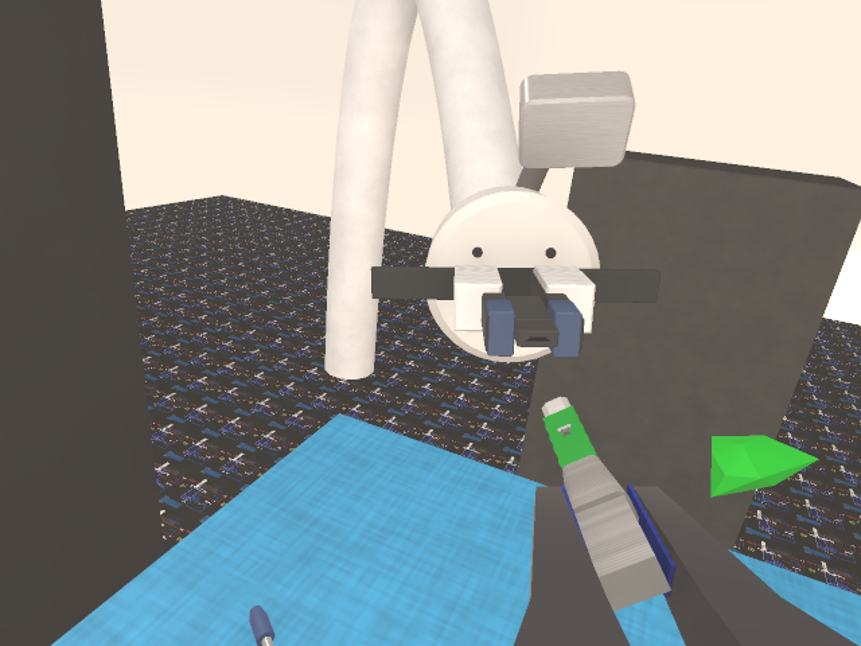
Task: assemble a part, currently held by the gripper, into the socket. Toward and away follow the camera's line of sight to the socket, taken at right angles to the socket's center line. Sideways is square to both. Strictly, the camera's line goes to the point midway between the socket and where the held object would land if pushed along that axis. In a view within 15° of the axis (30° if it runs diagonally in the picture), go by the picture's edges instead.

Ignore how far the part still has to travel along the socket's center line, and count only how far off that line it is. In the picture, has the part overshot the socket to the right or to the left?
It has overshot to the left.

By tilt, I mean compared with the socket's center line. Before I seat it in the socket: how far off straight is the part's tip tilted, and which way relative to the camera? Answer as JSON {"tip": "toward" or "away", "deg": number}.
{"tip": "toward", "deg": 3.8}

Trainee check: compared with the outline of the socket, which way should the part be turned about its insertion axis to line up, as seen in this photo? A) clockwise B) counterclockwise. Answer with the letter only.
A

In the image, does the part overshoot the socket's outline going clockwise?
No.

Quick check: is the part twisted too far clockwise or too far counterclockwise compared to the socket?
counterclockwise

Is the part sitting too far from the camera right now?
Yes

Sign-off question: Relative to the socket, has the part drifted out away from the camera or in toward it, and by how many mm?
Out away from the camera, 6.3 mm
